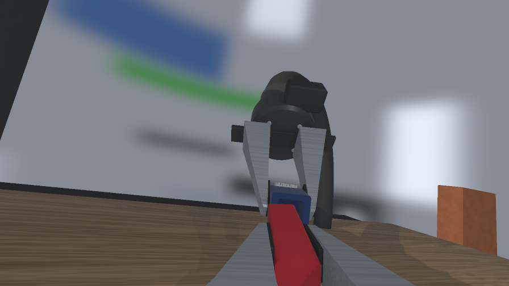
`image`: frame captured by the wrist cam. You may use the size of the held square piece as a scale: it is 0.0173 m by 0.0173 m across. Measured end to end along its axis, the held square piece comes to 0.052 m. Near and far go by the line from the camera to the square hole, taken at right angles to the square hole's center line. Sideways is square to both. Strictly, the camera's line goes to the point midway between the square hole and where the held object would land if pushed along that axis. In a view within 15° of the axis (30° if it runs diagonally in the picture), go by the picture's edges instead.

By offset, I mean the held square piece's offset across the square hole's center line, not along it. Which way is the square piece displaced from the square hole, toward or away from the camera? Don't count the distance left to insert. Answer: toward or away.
toward

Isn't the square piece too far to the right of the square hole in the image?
No

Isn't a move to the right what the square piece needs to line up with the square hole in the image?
Yes

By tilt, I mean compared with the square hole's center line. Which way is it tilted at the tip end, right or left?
right

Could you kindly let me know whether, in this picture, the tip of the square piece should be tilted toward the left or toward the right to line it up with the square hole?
The tip should be tilted toward the left.

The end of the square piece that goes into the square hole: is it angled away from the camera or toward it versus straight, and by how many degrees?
Toward the camera, 6°

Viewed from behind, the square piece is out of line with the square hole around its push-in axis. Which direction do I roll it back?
Clockwise

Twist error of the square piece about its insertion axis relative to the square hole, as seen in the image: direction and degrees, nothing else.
counterclockwise 5°

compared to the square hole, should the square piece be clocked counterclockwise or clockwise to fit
clockwise
